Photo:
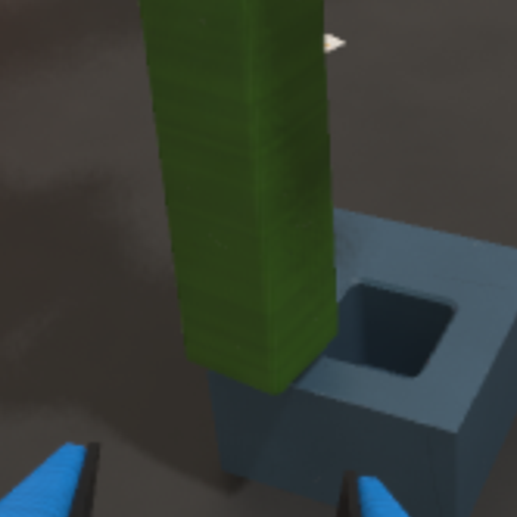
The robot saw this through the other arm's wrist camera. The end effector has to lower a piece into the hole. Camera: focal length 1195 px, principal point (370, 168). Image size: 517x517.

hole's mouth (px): (382, 325)
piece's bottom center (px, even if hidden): (263, 347)
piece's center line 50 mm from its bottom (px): (243, 126)
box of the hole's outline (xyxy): [304, 277, 457, 377]
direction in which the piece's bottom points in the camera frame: [0.02, 0.85, 0.52]
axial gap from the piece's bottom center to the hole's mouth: 3.9 mm
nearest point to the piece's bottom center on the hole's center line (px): (382, 310)
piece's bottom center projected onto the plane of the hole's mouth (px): (265, 362)
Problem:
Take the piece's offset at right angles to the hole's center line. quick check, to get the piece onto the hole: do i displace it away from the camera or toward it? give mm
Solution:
away from the camera, 8.3 mm
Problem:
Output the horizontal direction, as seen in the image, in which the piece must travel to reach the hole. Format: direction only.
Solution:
right
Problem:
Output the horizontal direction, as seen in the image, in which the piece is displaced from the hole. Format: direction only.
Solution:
left
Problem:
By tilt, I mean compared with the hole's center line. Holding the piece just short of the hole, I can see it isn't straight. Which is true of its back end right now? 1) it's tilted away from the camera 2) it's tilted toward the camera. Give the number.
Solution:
1
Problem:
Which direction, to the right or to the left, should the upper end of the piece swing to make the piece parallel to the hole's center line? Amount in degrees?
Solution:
left, 1°
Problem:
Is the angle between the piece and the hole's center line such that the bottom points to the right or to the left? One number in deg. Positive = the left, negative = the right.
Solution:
+1
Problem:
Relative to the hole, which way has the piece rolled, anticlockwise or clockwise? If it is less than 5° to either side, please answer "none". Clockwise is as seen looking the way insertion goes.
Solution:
clockwise
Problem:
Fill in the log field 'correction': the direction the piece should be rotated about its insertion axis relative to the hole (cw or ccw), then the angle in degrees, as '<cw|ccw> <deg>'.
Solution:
ccw 8
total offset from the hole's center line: 25.6 mm
